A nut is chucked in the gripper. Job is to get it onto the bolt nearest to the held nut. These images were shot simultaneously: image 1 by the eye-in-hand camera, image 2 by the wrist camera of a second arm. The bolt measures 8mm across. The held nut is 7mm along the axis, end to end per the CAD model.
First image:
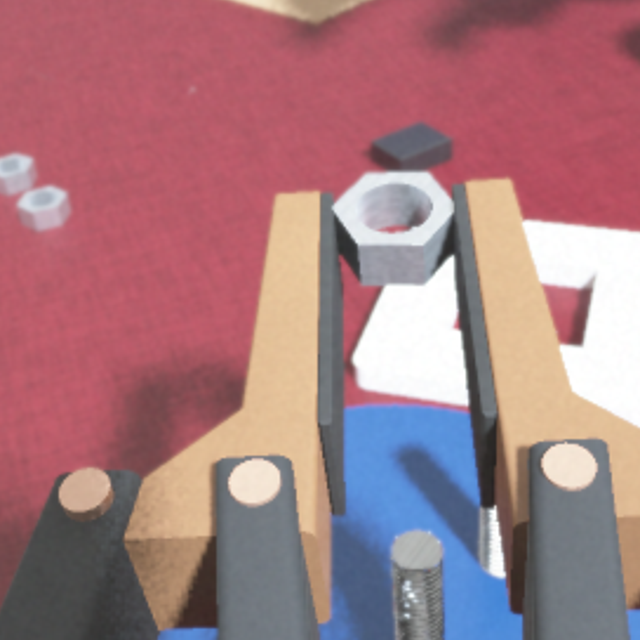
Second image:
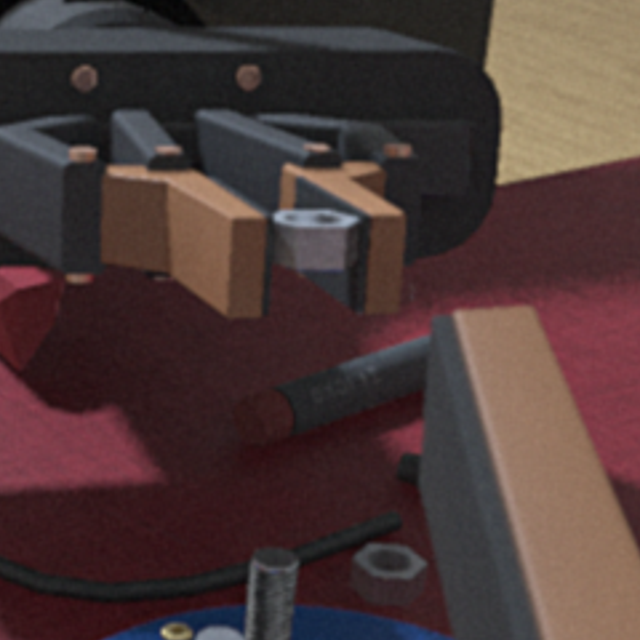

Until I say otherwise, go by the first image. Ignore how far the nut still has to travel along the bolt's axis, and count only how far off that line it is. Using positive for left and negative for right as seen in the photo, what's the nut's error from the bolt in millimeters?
+1.1 mm
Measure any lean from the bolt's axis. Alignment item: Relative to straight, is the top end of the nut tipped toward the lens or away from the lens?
The top end is tipped 9° toward the lens.
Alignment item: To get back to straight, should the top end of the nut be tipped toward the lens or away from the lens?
The top end should be tipped 9° away from the lens.
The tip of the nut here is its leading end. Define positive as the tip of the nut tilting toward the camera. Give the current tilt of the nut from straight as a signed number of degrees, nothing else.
-9
